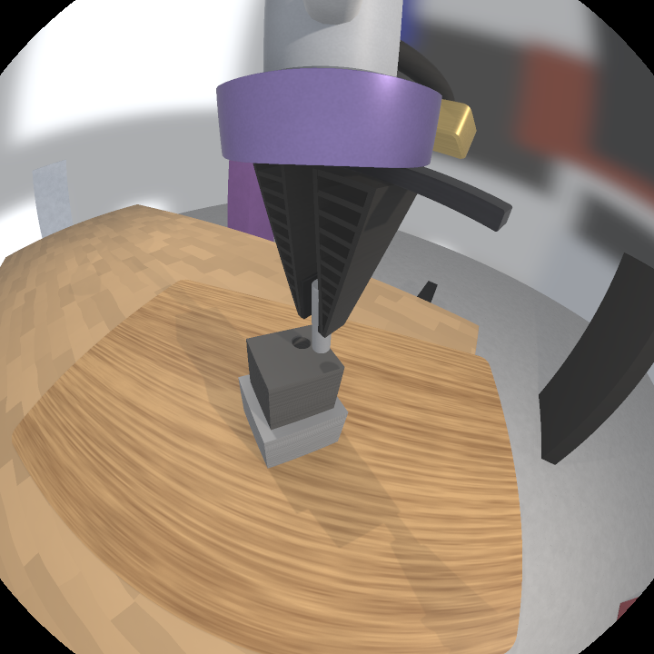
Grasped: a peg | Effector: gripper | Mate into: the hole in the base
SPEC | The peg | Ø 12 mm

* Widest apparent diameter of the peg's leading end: 16 px
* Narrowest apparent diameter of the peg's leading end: 13 px
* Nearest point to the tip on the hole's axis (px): [302, 331]
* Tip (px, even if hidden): [321, 346]
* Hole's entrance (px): [301, 341]
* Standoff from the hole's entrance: 10 mm
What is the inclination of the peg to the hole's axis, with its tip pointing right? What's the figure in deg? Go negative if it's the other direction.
5
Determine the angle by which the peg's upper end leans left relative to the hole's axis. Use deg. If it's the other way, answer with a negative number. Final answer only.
5
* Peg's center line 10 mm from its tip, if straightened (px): [323, 334]
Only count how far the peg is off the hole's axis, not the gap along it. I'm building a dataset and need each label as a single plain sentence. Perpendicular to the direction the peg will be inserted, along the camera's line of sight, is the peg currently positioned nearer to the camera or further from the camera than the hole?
It is positioned nearer to the camera.
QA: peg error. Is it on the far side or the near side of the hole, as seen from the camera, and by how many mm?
Near side, 14 mm
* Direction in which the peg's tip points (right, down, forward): [-0.04, 0.66, 0.75]
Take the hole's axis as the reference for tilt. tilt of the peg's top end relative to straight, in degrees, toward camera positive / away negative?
+12°
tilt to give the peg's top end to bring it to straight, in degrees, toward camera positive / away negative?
-12°
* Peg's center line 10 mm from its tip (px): [321, 337]
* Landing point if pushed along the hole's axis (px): [319, 357]
